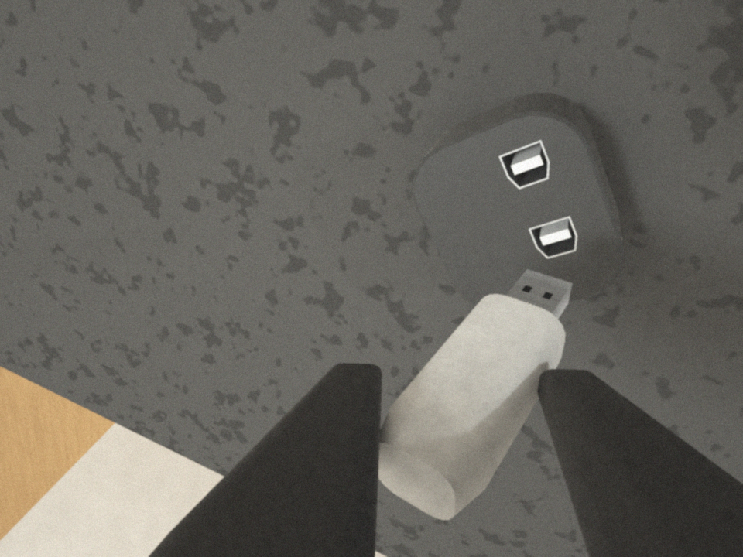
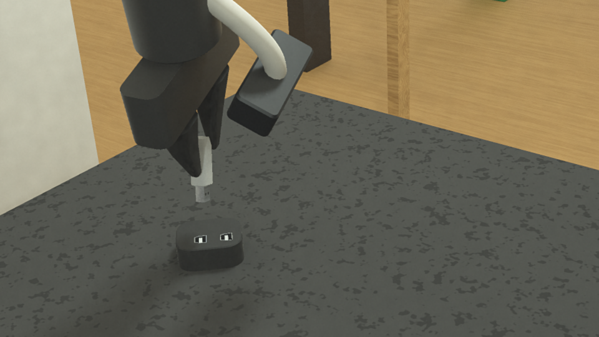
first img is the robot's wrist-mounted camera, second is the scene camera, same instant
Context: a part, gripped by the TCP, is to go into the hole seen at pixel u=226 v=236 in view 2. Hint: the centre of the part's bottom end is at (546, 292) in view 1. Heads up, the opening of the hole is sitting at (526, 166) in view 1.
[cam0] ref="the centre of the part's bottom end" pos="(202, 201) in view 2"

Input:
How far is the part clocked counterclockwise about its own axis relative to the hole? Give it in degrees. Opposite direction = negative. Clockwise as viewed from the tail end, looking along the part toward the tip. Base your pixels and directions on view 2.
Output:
-27.7
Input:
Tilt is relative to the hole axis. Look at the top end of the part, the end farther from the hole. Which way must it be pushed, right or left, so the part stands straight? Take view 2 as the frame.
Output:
Left
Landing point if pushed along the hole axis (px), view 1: (554, 218)
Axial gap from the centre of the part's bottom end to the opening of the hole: 31.7 mm
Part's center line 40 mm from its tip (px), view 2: (200, 144)
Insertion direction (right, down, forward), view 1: [0.32, -0.50, 0.81]
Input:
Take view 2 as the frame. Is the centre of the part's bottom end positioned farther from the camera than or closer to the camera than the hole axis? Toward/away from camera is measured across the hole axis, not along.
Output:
Closer
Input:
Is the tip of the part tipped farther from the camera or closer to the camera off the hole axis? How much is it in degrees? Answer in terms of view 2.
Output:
Closer, 17.0°
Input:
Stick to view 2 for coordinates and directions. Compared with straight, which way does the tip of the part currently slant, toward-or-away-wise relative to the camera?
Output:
Toward the camera
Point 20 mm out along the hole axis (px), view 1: (517, 201)
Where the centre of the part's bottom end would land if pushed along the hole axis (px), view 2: (207, 239)
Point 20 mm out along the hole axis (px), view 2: (223, 212)
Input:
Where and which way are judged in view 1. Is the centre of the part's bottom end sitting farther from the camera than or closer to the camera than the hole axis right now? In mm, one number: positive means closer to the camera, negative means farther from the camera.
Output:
-11.4
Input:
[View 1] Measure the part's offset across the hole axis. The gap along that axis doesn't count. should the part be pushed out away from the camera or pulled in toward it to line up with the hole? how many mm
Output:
pulled in toward the camera, 11.4 mm
